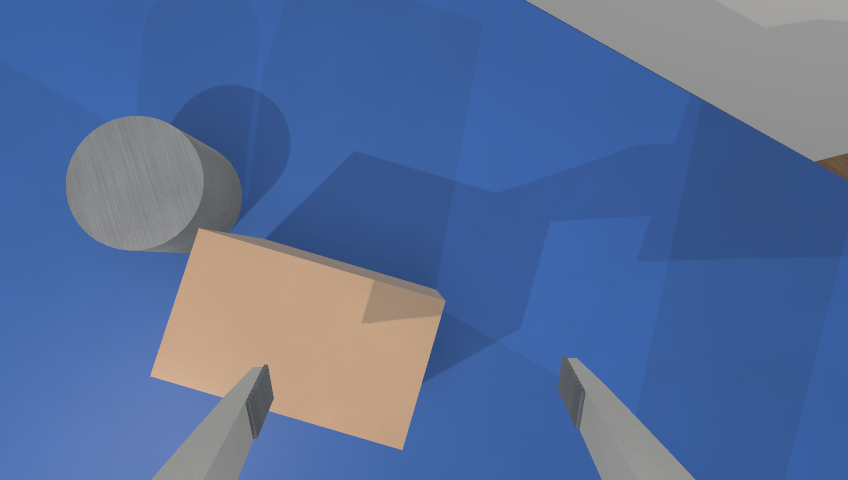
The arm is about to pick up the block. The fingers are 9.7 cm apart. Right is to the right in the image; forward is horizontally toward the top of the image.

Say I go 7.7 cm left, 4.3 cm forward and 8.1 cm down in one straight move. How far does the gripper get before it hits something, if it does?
About 5.2 cm
